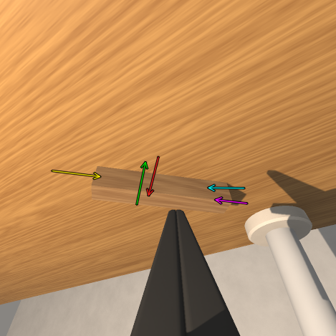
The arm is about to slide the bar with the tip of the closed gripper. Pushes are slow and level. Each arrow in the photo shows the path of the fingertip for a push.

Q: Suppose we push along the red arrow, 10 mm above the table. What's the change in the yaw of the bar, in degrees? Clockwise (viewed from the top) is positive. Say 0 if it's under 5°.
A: -25
